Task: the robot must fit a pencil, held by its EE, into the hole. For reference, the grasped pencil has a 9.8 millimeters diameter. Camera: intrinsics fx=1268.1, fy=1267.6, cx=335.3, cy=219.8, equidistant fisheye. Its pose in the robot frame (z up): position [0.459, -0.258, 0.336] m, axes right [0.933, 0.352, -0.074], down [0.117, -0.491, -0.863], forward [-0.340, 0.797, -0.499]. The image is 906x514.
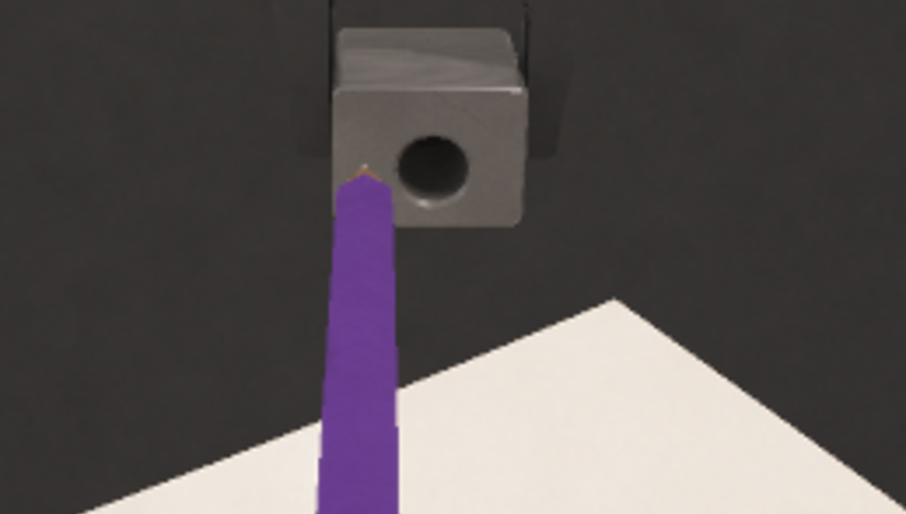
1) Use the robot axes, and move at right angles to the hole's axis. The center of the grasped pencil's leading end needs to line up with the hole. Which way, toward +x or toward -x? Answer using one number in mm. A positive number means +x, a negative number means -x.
11

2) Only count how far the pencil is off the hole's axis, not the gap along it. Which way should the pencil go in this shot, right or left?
It should go right.

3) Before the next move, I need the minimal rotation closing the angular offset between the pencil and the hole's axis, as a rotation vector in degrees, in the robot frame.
[0, 0, 0]

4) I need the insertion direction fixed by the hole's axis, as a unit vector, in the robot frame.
[-0.33, 0.94, -0.06]

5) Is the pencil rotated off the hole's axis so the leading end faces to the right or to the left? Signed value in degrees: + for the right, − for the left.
0

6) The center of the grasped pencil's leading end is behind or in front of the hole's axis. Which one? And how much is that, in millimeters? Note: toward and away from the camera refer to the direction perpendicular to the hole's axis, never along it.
In front, 4 mm

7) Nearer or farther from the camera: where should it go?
farther
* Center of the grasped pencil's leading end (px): [365, 168]
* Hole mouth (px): [433, 171]
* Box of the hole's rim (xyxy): [398, 138, 468, 202]
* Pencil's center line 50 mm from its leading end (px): [362, 326]
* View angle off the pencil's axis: 24 degrees
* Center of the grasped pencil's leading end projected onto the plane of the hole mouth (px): [365, 154]
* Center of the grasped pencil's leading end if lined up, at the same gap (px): [434, 185]
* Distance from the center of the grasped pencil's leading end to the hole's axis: 12 mm
